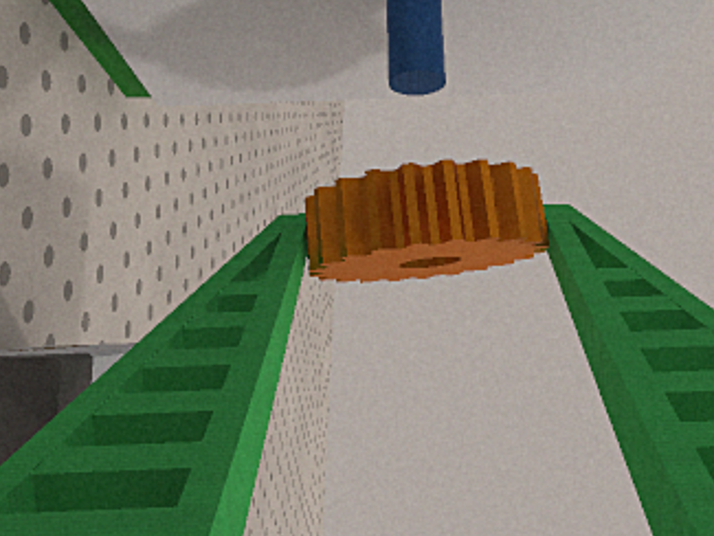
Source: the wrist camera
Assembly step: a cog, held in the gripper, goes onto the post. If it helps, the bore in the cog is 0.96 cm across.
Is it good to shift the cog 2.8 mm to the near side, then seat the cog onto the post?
Not yet. Tilt the cog's tail end 4° left and 5° to the near side, pivoting on its leading end. Then make that move, and guide it straight on.

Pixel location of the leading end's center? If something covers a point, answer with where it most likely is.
[421, 192]

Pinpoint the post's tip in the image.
[417, 83]

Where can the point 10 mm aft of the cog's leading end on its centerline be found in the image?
[429, 258]

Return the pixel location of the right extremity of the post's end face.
[445, 82]

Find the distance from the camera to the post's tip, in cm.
12.8 cm

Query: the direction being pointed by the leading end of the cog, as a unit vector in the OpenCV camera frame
[-0.11, -0.92, 0.36]

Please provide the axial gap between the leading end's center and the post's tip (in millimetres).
17.2

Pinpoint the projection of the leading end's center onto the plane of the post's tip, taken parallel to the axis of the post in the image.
[417, 91]

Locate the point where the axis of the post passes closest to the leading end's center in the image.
[421, 186]

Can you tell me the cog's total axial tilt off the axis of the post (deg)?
6
